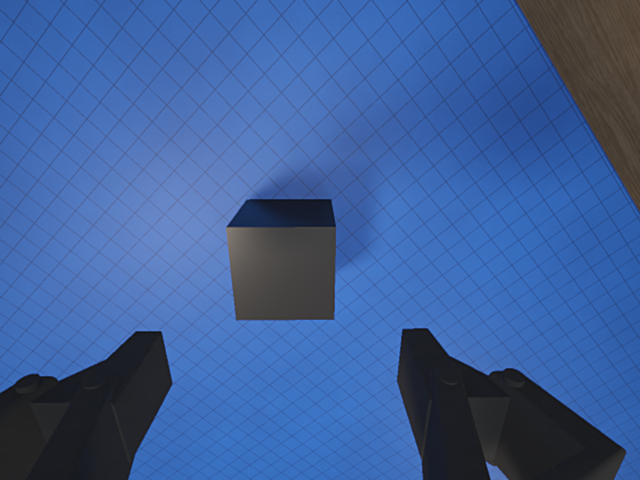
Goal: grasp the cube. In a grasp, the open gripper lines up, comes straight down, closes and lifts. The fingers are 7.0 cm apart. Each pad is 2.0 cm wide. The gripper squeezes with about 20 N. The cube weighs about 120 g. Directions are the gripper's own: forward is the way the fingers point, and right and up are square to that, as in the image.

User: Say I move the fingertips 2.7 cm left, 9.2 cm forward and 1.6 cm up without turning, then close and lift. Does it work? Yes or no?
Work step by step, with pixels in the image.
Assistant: Open fingertips: (182, 216) and (312, 215)
Their height above the table: 2.4 cm
Way in: a finger hits the cube at (312, 251).
Answer: No

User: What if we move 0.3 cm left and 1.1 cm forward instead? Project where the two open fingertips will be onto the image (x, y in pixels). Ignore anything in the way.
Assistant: (171, 334) and (381, 332)

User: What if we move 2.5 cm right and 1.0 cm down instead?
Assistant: (253, 383) and (475, 381)

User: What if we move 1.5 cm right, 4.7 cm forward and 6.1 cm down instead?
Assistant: (256, 390) and (397, 388)
